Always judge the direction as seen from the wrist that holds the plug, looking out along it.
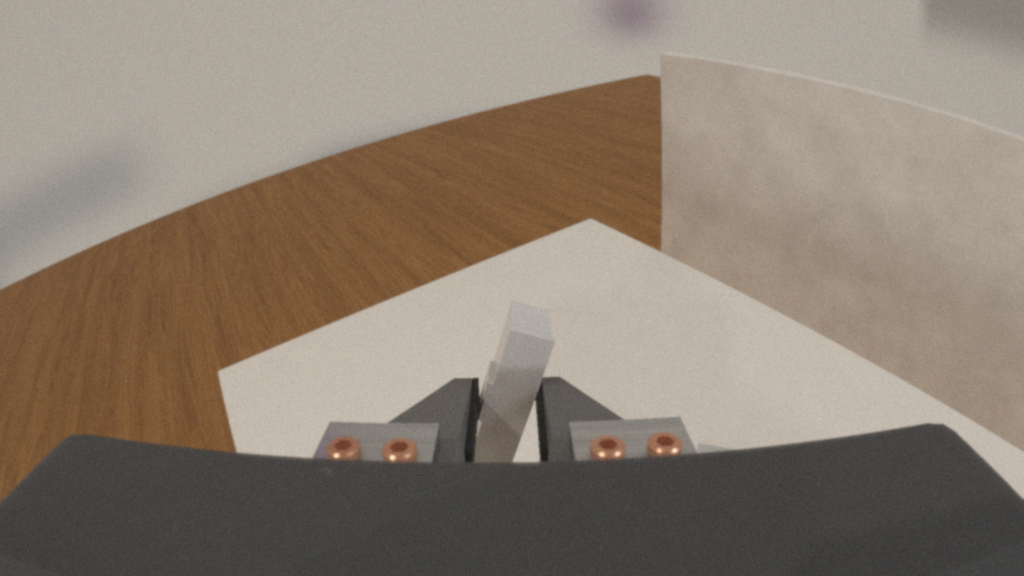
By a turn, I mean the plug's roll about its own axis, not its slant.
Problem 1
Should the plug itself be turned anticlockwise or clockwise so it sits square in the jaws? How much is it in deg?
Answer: 17 deg anticlockwise
